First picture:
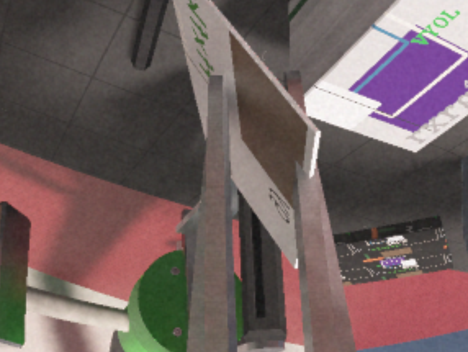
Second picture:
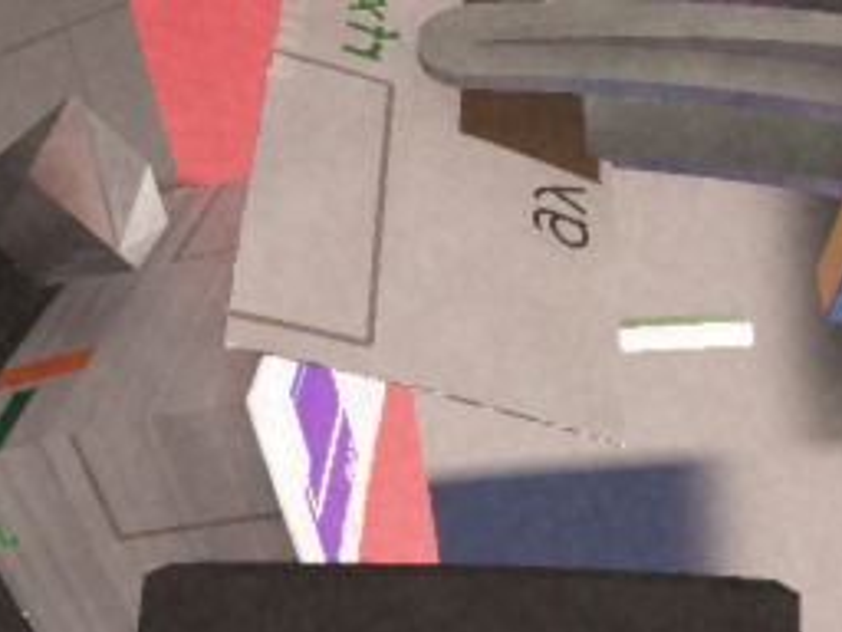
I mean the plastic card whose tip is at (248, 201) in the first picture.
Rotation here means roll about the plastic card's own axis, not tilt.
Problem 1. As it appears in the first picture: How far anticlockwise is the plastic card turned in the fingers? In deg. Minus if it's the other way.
30
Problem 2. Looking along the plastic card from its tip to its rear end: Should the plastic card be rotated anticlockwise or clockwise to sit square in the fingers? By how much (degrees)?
Anticlockwise, 30°
